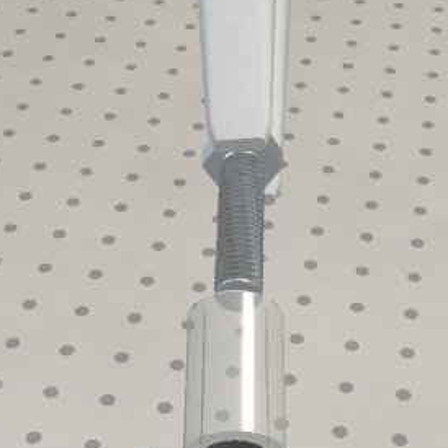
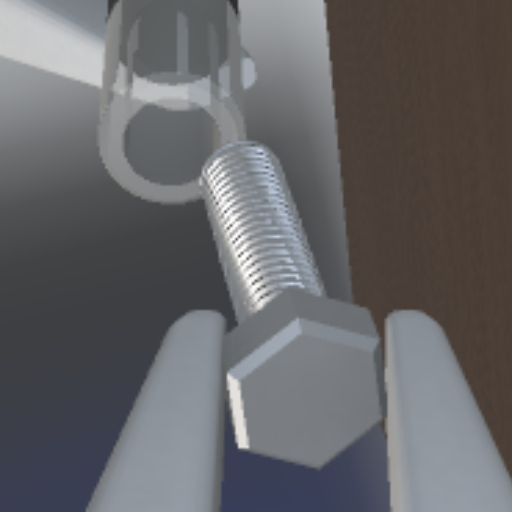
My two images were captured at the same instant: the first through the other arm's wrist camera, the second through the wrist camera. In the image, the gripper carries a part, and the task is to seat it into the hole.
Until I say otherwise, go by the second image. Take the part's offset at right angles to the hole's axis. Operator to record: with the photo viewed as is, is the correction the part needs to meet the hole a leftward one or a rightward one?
Leftward
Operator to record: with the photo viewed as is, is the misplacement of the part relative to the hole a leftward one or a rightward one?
Rightward
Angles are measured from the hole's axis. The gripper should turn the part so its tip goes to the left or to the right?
So the tip goes to the right.
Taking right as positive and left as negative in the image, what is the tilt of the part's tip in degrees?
-7.5°
